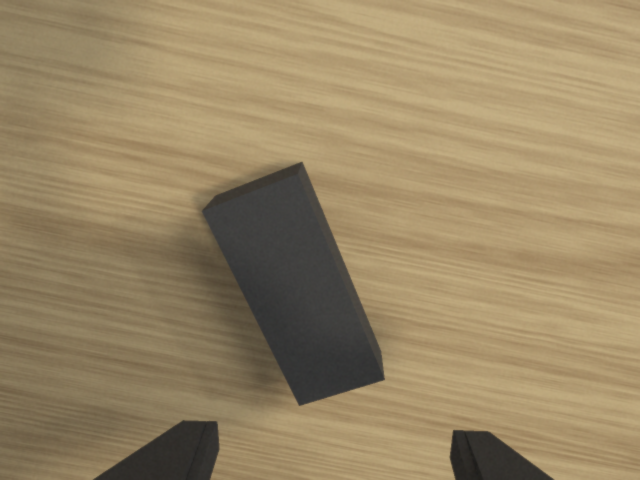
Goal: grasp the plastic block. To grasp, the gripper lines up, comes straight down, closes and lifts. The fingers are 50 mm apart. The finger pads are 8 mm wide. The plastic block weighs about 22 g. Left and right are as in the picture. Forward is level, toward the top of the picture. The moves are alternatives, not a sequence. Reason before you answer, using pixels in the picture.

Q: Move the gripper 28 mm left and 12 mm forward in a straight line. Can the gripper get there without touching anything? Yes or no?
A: Path of the gripper's tip: [333, 438] to [200, 389]
Height above the table: 46 mm to 46 mm
Nothing is in the way.
Answer: Yes

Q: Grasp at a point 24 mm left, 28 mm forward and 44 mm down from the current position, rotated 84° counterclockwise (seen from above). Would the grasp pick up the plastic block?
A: Open fingertips: [245, 321] and [258, 154]
Their height above the table: 3 mm
Way in: clear.
The fingers overlap it by 12 mm from their tips.
They only catch its edge, so the first finger pushes it aside.
Answer: No.

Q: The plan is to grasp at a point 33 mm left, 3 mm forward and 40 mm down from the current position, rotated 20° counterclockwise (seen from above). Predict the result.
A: Open fingertips: [145, 348] and [302, 302]
Their height above the table: 6 mm
Way in: a finger hits the plastic block at [297, 304].
Answer: A finger hits the plastic block on the way in.

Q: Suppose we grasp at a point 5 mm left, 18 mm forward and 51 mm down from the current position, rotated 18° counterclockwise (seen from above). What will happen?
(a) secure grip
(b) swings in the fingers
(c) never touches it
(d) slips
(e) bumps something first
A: Open fingertips: [242, 286] and [402, 243]
Their height above the table: -5 mm
Way in: a finger hits the table at [402, 238].
Answer: e

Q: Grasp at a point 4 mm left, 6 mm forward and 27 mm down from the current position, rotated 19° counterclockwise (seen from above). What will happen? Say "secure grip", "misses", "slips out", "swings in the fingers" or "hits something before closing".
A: Open fingertips: [232, 368] and [412, 321]
Their height above the table: 19 mm
Way in: clear.
Between the pads: nothing. They close 5 mm short of it.
Answer: misses

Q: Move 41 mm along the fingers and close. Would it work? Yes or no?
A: Open fingertips: [251, 334] and [422, 339]
Their height above the table: 5 mm
Way in: clear.
The fingers overlap it by 9 mm from their tips.
Width at the pads: 31 mm
Once gripped, the pads press on it about 20° from head-on.
Weight: about 22 g
Center of mass: [300, 288], 18 mm horizontally from the middle of where it's gripped
The pads can hold that.
Answer: Yes

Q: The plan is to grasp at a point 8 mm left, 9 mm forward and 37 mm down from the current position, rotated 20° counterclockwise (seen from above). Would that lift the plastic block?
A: Open fingertips: [226, 339] and [395, 290]
Their height above the table: 10 mm
Way in: clear.
The fingers overlap it by 5 mm from their tips.
Width at the pads: 25 mm
Once gripped, the pads press on it head-on.
Weight: about 22 g
Center of mass: [300, 288], 8 mm horizontally from the middle of where it's gripped
The pads can hold that.
Answer: Yes
